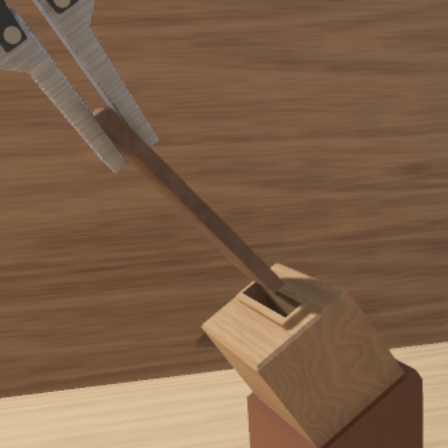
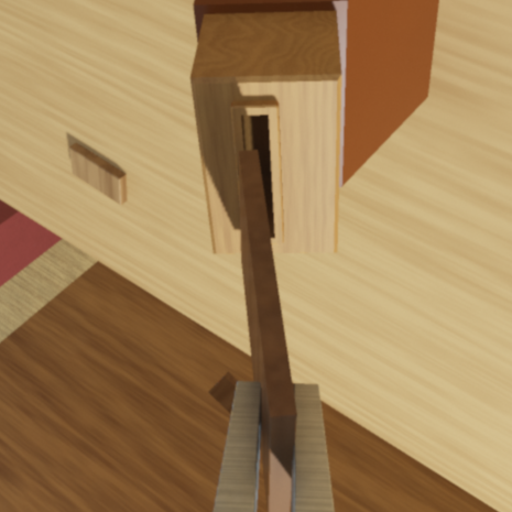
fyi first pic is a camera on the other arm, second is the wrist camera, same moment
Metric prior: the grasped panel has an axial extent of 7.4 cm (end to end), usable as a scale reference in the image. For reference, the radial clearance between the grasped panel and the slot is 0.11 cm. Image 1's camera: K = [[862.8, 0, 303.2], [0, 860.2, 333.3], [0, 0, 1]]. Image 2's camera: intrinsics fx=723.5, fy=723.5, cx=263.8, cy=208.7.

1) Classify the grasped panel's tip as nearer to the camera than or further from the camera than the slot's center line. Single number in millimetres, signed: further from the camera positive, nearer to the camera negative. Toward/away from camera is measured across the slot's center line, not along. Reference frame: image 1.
+6
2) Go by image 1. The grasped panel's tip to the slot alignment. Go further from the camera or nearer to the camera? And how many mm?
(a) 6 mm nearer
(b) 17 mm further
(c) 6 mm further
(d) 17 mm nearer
a
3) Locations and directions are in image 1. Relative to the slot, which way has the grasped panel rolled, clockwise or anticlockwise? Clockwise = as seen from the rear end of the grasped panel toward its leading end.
clockwise
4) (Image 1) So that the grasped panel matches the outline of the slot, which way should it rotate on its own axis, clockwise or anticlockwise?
anticlockwise
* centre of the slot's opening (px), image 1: [270, 297]
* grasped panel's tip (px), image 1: [262, 278]
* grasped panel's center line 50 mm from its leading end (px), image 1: [155, 171]
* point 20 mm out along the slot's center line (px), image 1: [235, 251]
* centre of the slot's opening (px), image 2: [259, 181]
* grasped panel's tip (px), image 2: [248, 208]
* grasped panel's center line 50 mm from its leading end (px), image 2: [268, 365]
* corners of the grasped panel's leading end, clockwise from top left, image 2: [238, 150], [257, 149], [257, 258], [241, 259]
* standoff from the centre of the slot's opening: 5 mm
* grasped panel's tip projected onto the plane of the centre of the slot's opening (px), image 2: [249, 195]
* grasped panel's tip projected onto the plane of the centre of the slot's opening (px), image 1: [271, 289]
